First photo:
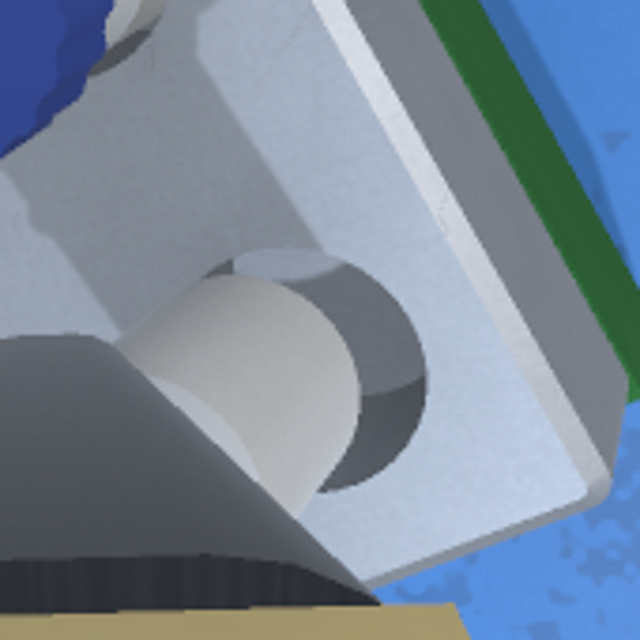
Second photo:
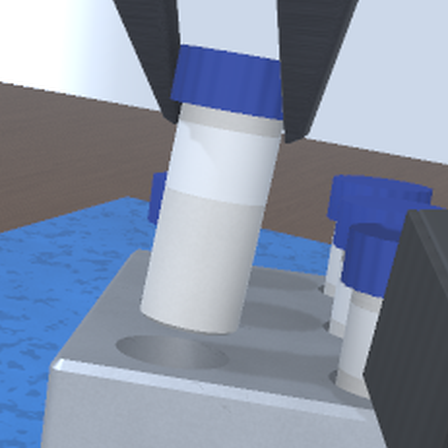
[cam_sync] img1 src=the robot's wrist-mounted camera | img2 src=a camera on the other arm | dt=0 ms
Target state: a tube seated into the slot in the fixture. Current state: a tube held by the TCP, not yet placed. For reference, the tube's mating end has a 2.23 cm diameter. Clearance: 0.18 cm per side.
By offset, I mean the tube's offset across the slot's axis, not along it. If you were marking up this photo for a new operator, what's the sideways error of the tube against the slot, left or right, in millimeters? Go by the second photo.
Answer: Right, 3 mm
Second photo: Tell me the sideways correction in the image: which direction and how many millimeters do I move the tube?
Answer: Left, 3 mm
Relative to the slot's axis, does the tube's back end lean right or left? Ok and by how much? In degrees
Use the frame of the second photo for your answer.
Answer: 4° right
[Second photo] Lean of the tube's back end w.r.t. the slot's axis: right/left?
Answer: Right
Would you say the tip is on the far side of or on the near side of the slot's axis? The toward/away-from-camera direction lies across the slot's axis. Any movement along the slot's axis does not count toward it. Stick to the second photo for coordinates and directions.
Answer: Far side
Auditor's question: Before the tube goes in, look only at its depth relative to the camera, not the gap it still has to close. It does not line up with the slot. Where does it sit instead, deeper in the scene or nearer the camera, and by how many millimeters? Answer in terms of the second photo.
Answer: Deeper in the scene, 2 mm
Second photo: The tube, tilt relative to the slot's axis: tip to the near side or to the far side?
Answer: Near side
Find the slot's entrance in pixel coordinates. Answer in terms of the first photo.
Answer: [292, 373]
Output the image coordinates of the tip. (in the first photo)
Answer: [246, 385]
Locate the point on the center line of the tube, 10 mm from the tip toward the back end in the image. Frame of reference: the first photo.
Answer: [212, 420]
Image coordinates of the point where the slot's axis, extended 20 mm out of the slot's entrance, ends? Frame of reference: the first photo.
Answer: [241, 454]
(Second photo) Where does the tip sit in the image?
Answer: [187, 322]
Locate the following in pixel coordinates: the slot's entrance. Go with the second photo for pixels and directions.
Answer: [172, 351]
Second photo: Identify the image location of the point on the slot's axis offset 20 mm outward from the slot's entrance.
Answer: [184, 266]
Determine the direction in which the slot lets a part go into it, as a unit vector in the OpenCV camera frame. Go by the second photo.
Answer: [-0.10, 0.97, 0.24]
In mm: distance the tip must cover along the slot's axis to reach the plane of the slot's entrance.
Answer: 7 mm
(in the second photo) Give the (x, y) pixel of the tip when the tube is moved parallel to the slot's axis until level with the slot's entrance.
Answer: [183, 351]
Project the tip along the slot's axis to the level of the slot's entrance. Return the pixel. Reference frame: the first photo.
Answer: [263, 360]
